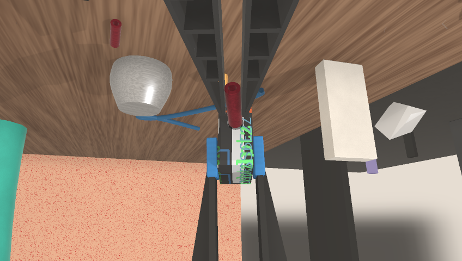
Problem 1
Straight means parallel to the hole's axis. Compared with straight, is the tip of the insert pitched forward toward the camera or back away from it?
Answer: The tip is pitched forward toward the camera.
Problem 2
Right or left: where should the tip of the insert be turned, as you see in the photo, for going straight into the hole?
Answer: left
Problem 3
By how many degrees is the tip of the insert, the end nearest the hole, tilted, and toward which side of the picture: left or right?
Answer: 3° to the right
